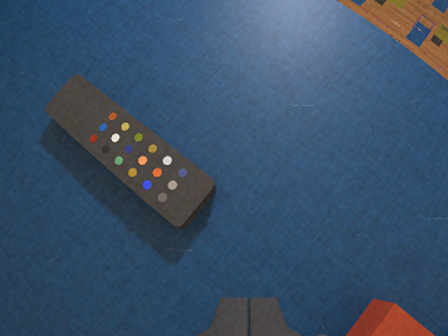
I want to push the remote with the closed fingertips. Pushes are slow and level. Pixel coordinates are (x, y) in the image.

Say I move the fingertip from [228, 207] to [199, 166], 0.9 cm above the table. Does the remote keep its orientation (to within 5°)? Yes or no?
No
